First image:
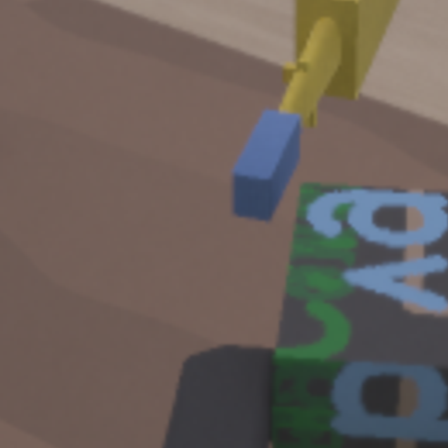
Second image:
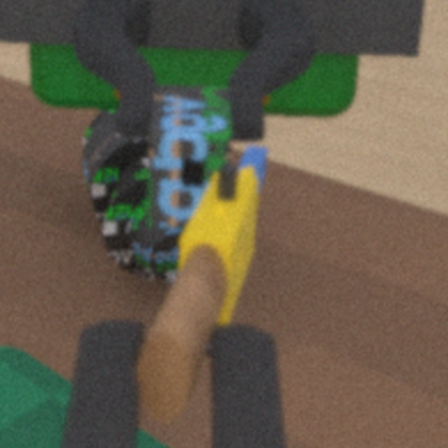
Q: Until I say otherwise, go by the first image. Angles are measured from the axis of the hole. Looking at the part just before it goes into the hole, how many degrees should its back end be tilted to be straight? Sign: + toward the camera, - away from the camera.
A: -7°

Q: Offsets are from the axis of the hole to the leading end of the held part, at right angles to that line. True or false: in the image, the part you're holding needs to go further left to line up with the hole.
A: False

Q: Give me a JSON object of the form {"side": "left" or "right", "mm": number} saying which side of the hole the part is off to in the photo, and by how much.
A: {"side": "left", "mm": 10}

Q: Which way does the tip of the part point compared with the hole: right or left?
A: Left

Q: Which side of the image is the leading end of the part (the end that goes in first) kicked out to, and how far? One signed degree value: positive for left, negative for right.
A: 11°

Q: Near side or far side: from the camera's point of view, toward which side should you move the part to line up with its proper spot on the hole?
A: Far side

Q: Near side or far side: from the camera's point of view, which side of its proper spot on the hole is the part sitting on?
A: Near side
